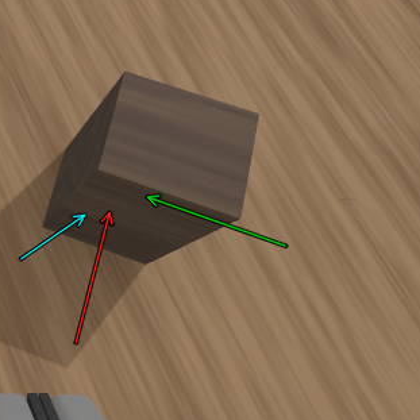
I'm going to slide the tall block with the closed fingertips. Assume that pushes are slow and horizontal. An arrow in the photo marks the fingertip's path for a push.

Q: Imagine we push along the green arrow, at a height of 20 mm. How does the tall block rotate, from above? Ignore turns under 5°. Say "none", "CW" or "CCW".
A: none

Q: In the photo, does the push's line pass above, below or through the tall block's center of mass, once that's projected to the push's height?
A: Through it

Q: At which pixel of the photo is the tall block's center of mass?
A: (136, 177)

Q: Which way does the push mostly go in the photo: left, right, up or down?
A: left

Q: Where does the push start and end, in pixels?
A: From (285, 246) to (147, 197)
